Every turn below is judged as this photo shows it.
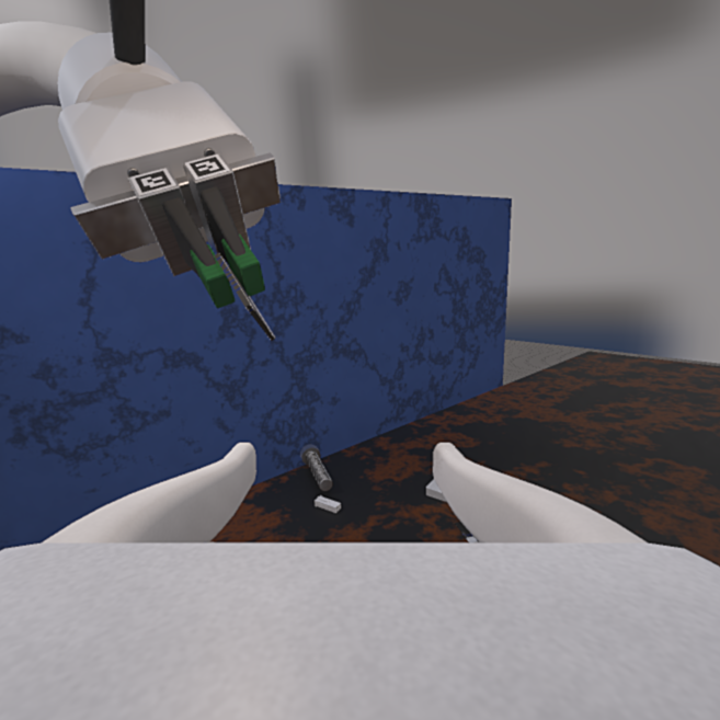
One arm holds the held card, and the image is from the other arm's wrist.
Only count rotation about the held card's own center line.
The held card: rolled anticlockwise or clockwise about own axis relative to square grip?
anticlockwise
